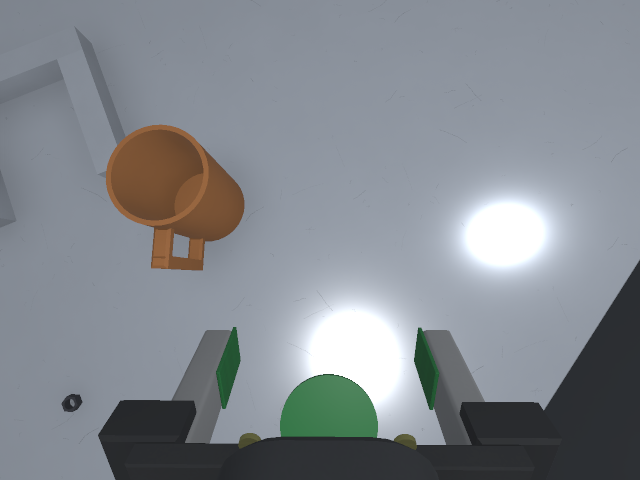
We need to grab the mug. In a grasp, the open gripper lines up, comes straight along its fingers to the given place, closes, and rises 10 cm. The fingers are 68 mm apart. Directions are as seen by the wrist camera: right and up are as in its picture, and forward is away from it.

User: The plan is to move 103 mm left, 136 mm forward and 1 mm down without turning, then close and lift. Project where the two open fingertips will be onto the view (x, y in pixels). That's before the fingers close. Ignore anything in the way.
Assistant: (147, 292) and (234, 292)

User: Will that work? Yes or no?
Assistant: No

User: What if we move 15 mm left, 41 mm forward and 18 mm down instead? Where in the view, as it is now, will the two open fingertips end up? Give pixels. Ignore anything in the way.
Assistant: (227, 354) and (362, 355)

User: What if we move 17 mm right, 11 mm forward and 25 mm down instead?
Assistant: (286, 397) and (450, 398)
